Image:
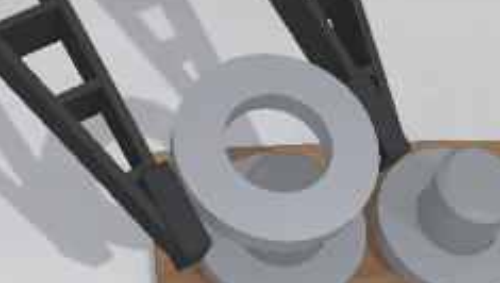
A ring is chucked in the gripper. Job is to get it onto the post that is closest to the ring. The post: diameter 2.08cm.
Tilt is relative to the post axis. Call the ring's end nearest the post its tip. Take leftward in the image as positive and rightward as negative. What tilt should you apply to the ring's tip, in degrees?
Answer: -7.0°
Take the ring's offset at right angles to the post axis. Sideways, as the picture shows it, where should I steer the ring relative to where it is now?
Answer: Further right
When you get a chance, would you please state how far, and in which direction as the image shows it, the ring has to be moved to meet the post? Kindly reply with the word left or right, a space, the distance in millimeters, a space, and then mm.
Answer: right 5.3 mm
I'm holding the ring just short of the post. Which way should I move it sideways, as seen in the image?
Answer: Right.
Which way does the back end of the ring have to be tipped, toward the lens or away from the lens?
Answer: Away from the lens
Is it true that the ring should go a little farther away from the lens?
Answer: Yes
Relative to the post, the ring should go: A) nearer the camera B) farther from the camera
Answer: B
